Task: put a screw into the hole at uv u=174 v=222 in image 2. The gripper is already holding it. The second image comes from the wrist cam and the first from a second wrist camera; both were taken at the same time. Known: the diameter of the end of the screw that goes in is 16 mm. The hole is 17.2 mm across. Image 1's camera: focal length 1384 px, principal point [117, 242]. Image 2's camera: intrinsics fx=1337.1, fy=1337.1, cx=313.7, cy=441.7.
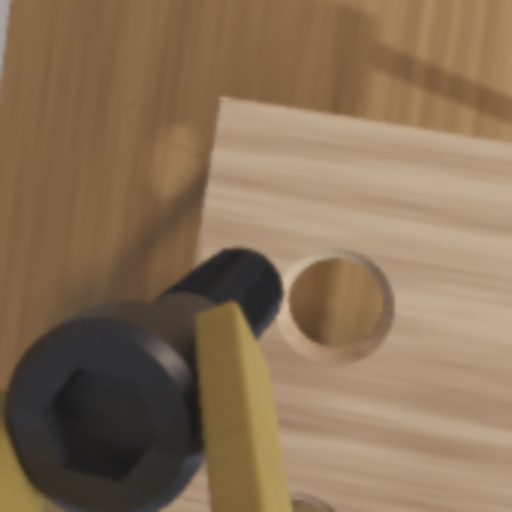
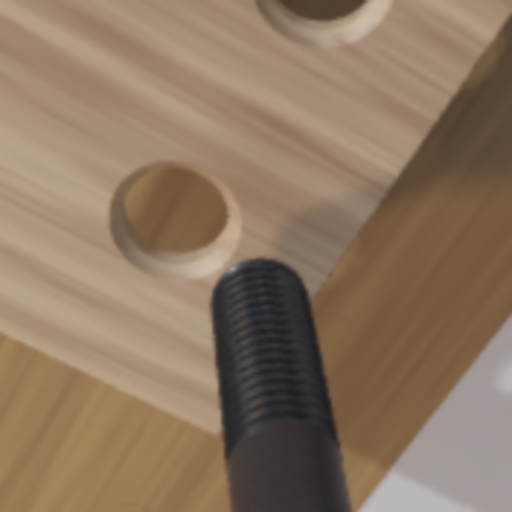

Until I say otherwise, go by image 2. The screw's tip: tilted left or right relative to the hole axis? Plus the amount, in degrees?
left, 6.4 degrees

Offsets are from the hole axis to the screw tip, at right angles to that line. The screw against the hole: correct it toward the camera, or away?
toward the camera
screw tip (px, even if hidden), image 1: [240, 290]
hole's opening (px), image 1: [334, 307]
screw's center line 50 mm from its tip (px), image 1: [173, 354]
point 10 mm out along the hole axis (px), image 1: [333, 317]
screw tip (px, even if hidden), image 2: [259, 298]
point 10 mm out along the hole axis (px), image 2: [169, 252]
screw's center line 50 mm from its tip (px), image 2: [289, 496]
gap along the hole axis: 7.3 mm
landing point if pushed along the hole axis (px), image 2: [260, 276]
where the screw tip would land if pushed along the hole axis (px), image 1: [244, 283]
